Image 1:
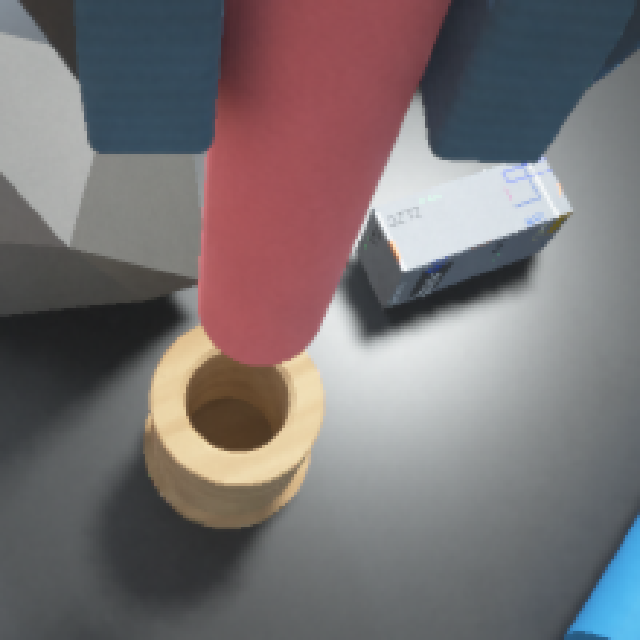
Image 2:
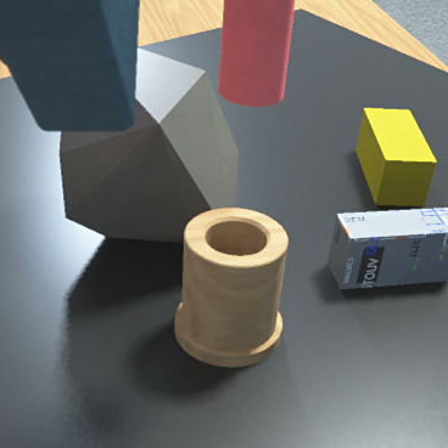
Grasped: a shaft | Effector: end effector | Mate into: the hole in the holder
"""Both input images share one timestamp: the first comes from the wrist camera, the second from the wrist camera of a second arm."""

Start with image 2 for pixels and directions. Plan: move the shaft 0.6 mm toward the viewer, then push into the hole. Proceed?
Yes. It's already straight, so go ahead.
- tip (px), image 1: [260, 305]
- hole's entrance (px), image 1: [237, 399]
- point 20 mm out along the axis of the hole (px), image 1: [245, 364]
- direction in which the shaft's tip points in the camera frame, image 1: [0.00, 0.26, 0.97]
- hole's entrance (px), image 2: [236, 235]
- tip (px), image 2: [251, 92]
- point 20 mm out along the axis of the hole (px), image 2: [241, 175]
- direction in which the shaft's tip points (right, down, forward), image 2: [-0.08, 0.75, 0.66]
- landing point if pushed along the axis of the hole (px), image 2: [238, 234]
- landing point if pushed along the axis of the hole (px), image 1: [240, 395]
